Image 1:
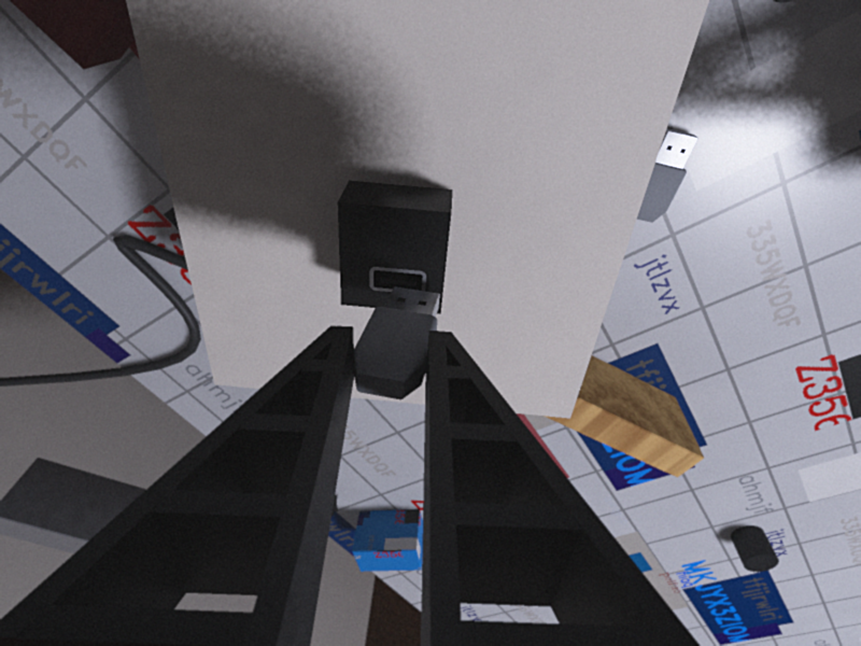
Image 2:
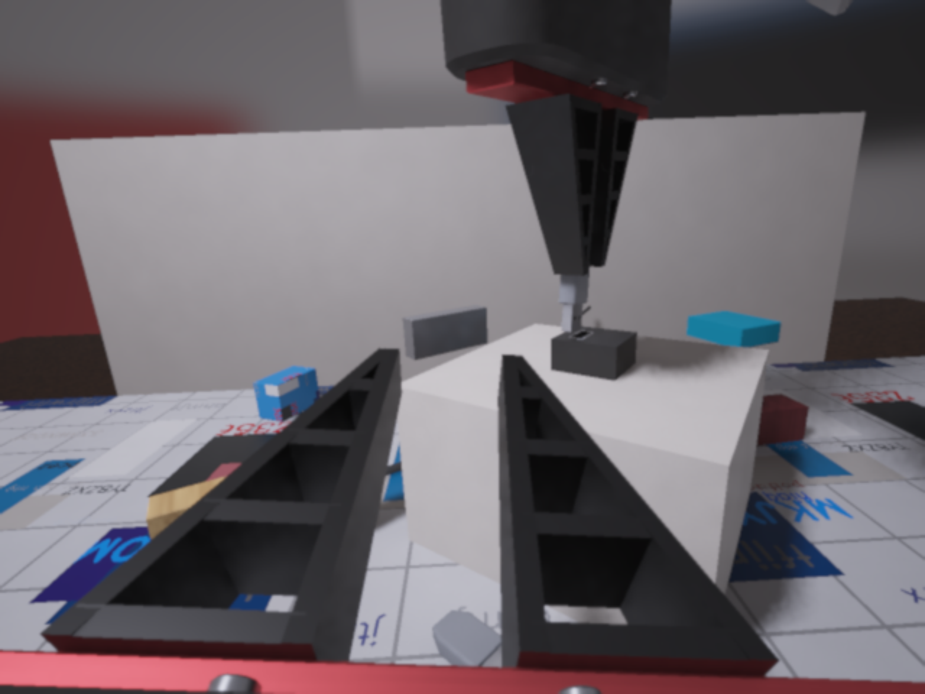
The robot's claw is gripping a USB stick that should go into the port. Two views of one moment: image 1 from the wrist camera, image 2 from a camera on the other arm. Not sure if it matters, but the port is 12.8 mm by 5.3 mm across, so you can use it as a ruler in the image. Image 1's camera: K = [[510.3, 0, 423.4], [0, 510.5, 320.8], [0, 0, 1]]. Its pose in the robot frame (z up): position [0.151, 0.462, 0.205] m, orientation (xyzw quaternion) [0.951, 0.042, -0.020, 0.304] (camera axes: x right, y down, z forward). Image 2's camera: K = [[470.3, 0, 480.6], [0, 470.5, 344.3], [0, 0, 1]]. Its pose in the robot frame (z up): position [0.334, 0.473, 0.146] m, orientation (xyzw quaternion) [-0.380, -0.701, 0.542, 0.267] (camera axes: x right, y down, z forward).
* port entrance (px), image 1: [397, 280]
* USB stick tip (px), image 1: [416, 297]
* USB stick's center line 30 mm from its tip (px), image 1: [386, 371]
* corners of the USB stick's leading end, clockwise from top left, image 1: [394, 286], [439, 293], [438, 307], [393, 300]
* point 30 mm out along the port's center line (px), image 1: [382, 353]
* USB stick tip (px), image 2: [571, 330]
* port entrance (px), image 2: [581, 334]
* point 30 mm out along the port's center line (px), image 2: [582, 267]
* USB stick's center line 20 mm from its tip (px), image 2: [574, 284]
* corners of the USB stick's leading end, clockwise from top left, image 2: [561, 331], [572, 328], [581, 329], [570, 332]
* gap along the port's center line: 2.9 mm
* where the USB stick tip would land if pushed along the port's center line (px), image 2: [571, 336]
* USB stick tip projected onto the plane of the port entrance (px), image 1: [417, 291]
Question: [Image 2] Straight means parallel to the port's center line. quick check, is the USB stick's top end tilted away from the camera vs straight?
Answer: yes
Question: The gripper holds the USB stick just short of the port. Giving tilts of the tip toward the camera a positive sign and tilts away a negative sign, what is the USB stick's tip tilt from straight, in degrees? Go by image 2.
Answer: +7°
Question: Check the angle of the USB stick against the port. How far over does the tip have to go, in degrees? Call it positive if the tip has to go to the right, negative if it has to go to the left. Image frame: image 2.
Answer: +3°
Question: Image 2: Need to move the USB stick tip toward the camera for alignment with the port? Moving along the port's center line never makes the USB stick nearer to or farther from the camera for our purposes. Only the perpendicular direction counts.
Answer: no
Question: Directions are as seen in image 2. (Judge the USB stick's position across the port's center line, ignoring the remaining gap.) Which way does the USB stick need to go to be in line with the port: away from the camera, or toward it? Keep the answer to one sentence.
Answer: It needs to go away from the camera.
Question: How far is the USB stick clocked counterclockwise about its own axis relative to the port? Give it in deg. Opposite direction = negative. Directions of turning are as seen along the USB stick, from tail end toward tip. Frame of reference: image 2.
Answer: +1
